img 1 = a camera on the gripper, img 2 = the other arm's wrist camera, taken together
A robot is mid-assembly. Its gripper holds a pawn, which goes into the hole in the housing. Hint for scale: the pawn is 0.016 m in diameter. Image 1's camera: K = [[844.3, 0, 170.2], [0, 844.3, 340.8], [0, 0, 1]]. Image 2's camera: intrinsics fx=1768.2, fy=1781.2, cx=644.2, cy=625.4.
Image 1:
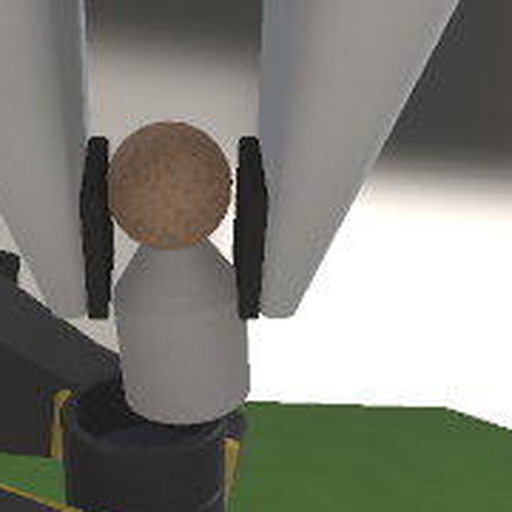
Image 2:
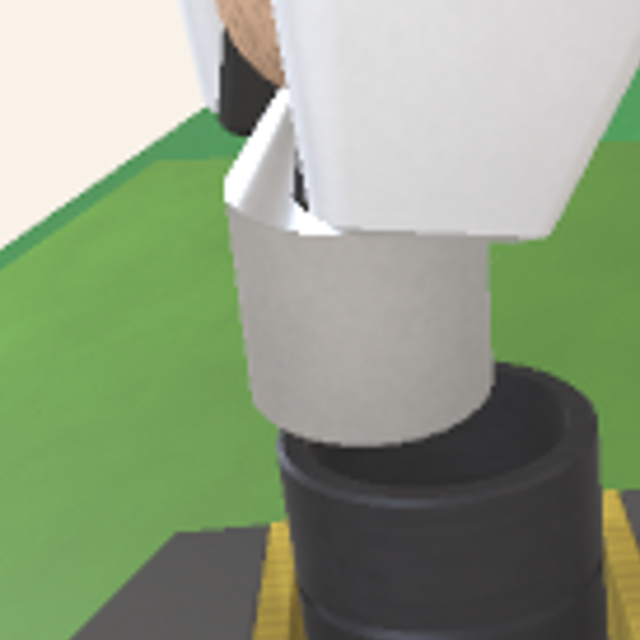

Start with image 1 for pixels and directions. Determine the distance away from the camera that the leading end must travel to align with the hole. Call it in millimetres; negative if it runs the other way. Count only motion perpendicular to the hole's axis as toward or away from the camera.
-2.4
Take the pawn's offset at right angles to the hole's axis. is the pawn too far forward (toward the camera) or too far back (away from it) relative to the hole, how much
too far back, 2.4 mm
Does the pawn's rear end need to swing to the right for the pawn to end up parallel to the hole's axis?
Yes
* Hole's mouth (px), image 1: (143, 407)
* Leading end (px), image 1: (188, 392)
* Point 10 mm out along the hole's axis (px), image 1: (142, 336)
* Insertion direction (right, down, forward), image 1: [0.00, 0.89, 0.46]
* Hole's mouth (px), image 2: (437, 423)
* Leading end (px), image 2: (373, 388)
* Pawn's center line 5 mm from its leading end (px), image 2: (367, 320)
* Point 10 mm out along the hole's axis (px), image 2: (423, 278)
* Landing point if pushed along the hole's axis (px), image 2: (374, 399)
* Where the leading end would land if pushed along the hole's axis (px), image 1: (187, 397)
